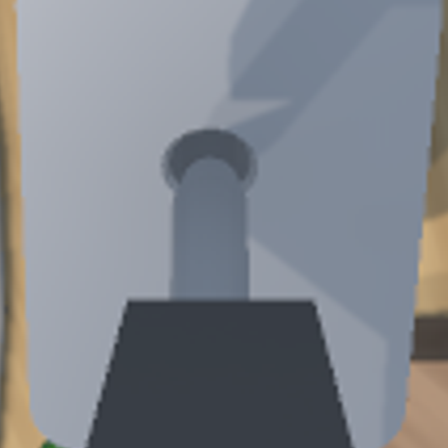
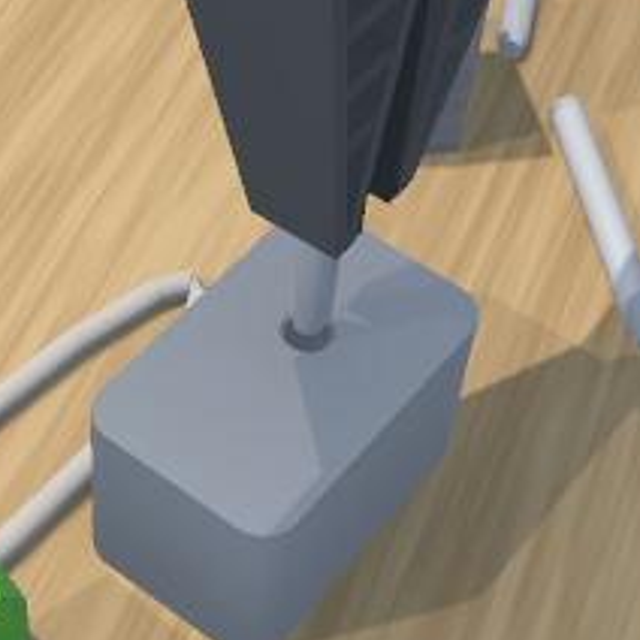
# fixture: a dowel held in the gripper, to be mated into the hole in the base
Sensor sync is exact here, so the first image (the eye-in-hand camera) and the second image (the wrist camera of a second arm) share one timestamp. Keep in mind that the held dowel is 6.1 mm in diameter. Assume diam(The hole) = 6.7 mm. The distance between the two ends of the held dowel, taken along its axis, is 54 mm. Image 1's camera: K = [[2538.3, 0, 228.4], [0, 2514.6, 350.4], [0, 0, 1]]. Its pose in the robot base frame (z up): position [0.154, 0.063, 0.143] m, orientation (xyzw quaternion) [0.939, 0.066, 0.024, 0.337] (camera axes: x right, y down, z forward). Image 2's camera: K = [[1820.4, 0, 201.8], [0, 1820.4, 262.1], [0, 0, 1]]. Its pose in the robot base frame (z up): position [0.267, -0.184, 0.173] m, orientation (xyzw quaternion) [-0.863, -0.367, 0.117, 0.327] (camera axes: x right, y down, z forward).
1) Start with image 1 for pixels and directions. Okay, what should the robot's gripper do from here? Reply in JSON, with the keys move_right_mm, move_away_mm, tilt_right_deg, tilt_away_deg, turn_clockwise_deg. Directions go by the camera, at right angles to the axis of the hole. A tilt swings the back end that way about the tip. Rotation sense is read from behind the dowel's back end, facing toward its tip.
{"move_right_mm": 0.0, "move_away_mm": 0.0, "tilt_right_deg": 0, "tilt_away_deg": 0, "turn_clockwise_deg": 0}
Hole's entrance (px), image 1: (209, 167)
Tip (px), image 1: (210, 178)
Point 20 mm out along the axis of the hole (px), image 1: (208, 319)
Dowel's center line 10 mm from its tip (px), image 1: (209, 252)
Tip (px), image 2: (308, 323)
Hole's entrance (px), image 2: (307, 330)
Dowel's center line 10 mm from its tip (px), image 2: (314, 277)
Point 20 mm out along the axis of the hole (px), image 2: (319, 236)
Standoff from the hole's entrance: 2 mm
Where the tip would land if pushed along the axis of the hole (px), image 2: (307, 330)
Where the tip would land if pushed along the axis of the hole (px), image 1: (210, 167)
